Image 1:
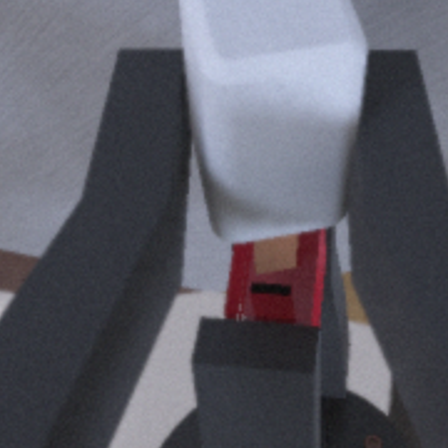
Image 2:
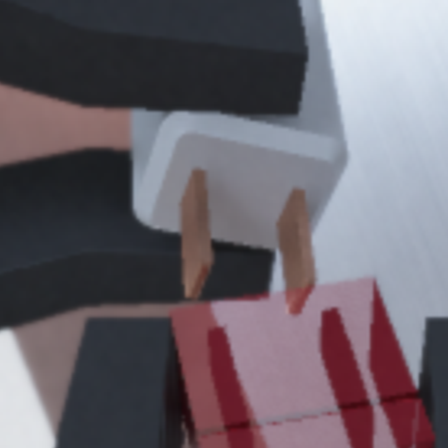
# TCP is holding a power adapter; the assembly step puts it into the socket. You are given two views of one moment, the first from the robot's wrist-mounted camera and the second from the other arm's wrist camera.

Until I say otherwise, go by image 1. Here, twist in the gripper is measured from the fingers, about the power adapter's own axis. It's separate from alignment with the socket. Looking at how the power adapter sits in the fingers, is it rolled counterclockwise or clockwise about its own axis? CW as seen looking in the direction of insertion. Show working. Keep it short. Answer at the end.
Across its leading end, its midline runs from [247, 238] to [285, 231]
Square in the fingers, that would run from [247, 234] to [286, 234]
So it's rolled about 12° counterclockwise
So: Counterclockwise
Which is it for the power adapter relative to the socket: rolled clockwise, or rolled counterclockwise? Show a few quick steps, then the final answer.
Across its leading end, its midline runs from [247, 238] to [285, 231]
Matched to the socket, that would run from [247, 232] to [286, 236]
So it's rolled about 19° counterclockwise
So: Counterclockwise
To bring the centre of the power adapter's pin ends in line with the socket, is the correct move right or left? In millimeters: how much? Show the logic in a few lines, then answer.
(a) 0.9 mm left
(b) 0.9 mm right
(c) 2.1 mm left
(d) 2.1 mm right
Leading end at [266, 234], socket at [275, 254]
Gap along the axis ≈ 8.7 mm
Pushed straight in, it lands at [270, 257]
Its miss has a component of 5.5 px left
Scale that way ≈ 5.91 px/mm
Offset = 5.5 / 5.91 = 0.9 mm
So: b
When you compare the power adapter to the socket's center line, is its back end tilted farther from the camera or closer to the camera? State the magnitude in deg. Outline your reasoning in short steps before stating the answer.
Leading end at [266, 234]
50 mm back along its center line: [268, 7]
If it were straight, that would be at [237, 44]
The difference has a component of 34.6 px farther from the camera
At about 6.52 px/mm, that's 34.6 / 6.52 = 5.3 mm
Its back end leans asin(5.3 / 50) = 6° that way, so its leading end points closer to the camera
So: Farther, 6 deg
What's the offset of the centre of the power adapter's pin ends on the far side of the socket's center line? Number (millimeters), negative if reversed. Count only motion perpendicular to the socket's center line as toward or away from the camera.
-0.6
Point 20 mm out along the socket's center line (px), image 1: [266, 197]
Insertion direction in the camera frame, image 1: [0.06, 0.55, 0.84]
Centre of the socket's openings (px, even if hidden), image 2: [273, 339]
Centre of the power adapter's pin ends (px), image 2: [251, 291]
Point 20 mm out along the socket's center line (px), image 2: [238, 221]
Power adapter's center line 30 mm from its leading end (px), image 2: [233, 118]
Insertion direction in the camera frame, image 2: [0.22, 0.76, -0.61]
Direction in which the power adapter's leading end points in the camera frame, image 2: [0.10, 0.81, -0.57]
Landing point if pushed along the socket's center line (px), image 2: [267, 345]
